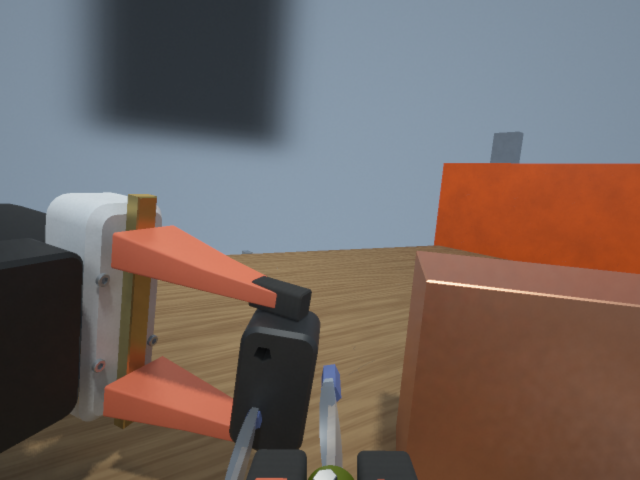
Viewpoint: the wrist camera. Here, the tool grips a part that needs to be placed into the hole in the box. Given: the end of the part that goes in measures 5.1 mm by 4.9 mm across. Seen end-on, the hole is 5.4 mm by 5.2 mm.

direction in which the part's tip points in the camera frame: [0.02, -0.10, 0.99]
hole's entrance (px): (262, 354)

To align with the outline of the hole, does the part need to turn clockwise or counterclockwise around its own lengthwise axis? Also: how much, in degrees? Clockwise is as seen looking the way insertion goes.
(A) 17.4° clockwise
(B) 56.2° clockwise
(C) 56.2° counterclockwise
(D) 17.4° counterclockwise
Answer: A

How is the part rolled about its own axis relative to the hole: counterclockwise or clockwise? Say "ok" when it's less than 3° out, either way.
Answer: counterclockwise
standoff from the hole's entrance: 5.8 mm
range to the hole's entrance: 12.1 cm
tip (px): (330, 371)
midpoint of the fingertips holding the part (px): (331, 473)

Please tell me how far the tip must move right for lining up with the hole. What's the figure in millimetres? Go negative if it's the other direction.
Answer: -20.0

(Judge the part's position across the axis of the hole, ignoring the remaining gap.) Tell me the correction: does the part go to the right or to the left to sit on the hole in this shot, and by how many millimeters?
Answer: To the left, 20.0 millimeters
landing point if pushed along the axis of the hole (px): (330, 361)

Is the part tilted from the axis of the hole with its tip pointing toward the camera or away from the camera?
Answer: away
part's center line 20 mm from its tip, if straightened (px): (329, 417)
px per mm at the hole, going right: 3.4
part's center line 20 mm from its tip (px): (330, 410)
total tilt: 5.4°
